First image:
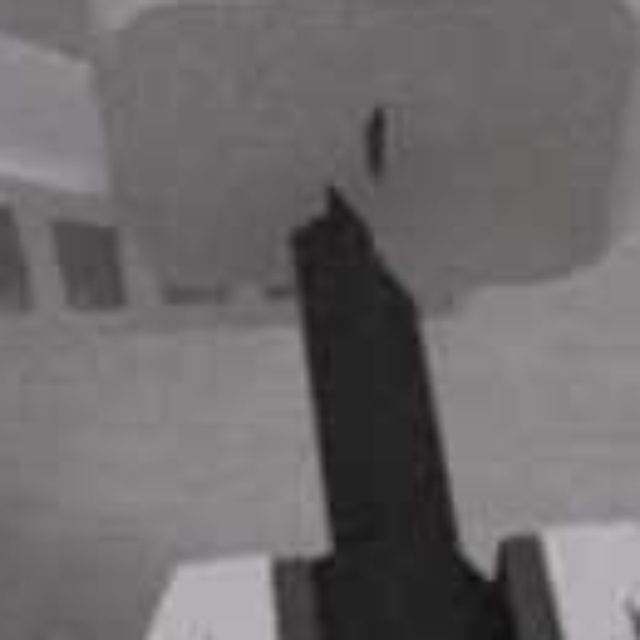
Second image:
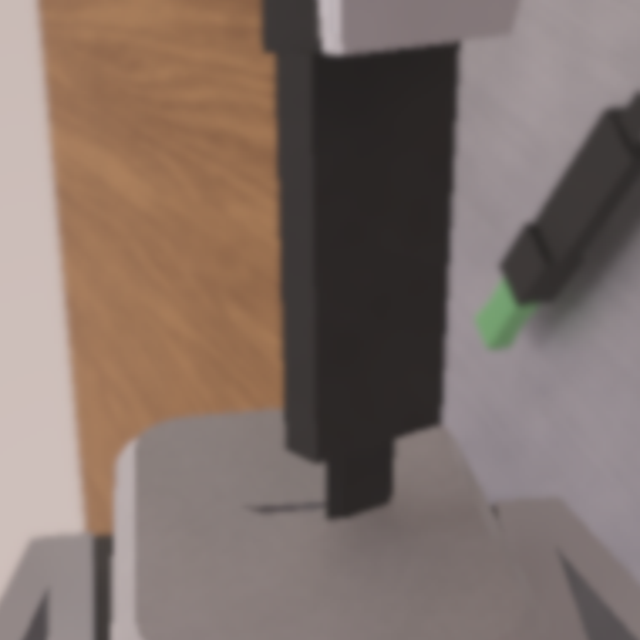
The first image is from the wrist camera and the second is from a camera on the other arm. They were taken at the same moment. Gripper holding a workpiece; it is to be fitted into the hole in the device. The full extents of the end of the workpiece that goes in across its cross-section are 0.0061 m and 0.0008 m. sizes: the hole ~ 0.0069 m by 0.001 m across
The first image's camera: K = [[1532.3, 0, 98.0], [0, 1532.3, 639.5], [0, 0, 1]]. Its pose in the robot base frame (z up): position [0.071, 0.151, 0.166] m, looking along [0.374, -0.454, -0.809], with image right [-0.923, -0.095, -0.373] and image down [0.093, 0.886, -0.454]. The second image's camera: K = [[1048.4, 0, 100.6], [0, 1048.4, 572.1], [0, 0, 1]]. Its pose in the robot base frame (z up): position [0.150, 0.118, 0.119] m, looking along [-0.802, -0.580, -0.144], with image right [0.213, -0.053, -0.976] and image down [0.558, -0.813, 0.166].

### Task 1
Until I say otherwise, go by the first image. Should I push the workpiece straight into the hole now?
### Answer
Not yet. Tilt the workpiece's tail end 8.2° to the left, pivoting on its leading end. Roll it 29.0° clockwise, as seen from its tail end. Shift the workpiece 1.7 mm to the right and 5.0 mm toward the viewer. Then guide it straight in.
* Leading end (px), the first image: (345, 208)
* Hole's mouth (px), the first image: (375, 145)
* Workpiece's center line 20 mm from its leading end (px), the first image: (382, 441)
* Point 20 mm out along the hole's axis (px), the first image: (366, 385)
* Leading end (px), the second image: (363, 510)
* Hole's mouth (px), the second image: (290, 507)
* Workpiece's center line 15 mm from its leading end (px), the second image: (365, 298)
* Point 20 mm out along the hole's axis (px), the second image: (289, 236)
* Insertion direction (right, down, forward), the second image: [0.11, 0.80, 0.59]
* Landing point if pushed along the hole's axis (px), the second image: (363, 516)
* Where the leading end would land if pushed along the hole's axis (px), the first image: (346, 203)
